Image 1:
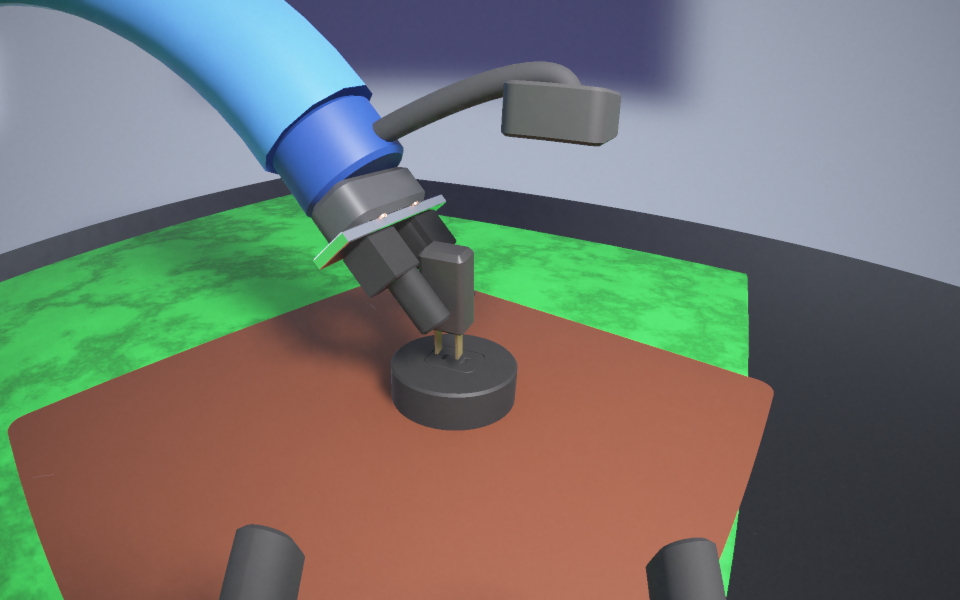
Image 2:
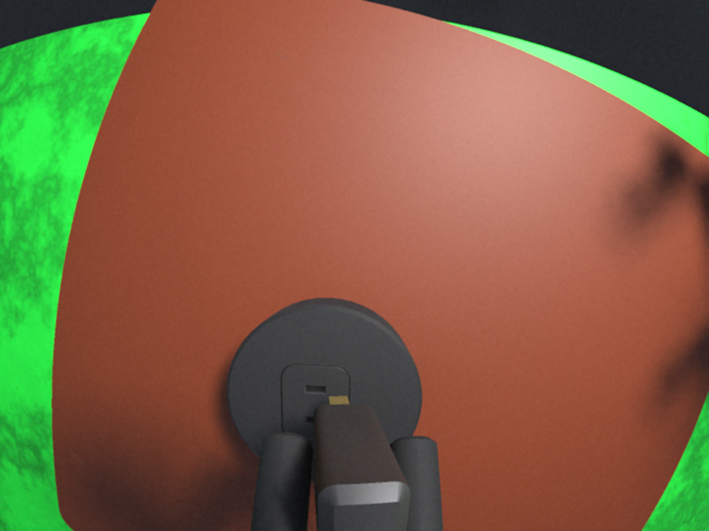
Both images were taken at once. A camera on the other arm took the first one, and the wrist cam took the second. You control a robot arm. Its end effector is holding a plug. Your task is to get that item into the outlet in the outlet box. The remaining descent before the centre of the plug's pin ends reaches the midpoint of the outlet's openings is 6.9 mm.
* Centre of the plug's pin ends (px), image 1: (448, 354)
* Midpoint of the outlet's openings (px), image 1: (454, 358)
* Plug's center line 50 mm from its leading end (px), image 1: (446, 275)
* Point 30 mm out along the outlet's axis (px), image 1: (456, 311)
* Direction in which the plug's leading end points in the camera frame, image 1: [-0.01, 0.87, 0.49]
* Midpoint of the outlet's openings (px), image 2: (314, 405)
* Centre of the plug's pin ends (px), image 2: (337, 414)
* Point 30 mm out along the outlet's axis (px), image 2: (304, 443)
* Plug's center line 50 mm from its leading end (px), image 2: (355, 498)
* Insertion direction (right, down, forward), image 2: [0.01, -0.01, 1.00]
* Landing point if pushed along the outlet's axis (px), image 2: (338, 406)
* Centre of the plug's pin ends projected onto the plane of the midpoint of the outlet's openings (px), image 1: (448, 364)
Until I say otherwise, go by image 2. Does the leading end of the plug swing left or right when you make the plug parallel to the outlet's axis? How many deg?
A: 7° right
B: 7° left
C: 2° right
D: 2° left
A
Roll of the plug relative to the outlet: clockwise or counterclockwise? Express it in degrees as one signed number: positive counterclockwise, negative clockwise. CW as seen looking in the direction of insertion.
0
